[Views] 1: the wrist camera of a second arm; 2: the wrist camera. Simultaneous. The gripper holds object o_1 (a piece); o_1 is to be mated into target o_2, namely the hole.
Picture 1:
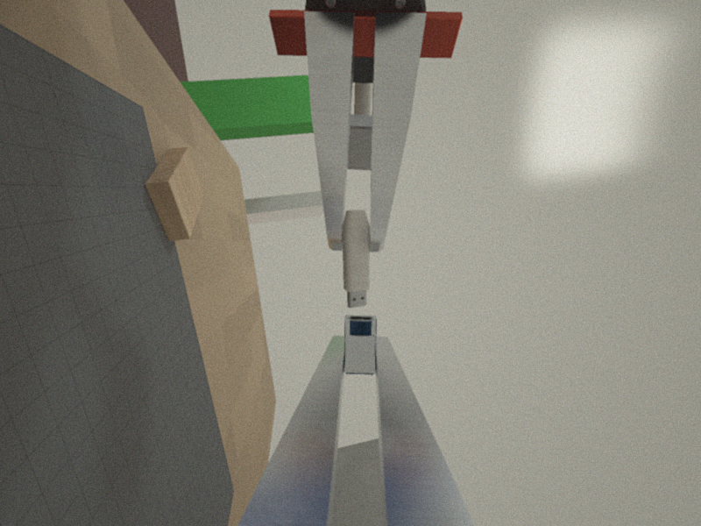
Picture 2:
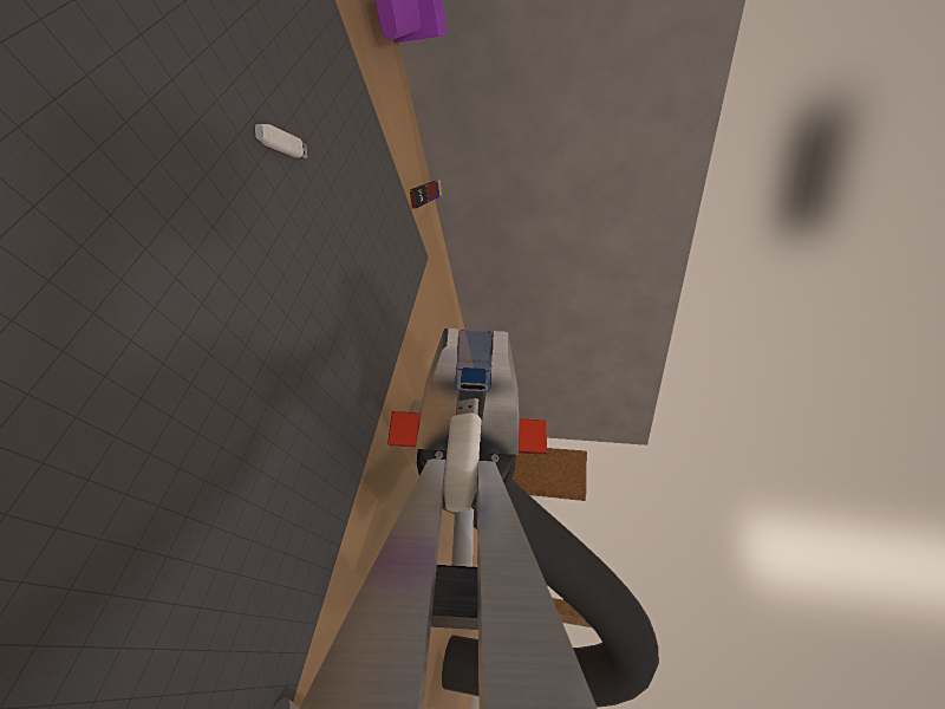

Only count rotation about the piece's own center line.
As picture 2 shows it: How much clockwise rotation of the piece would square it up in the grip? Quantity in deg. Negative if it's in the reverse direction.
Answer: 26.6

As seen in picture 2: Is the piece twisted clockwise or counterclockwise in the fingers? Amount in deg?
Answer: Counterclockwise, 26.6°

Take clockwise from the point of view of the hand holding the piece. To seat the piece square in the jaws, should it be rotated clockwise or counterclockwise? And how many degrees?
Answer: Clockwise, 26.6°

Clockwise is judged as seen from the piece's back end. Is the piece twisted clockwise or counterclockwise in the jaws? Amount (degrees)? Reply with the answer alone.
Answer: Counterclockwise, 26.6°
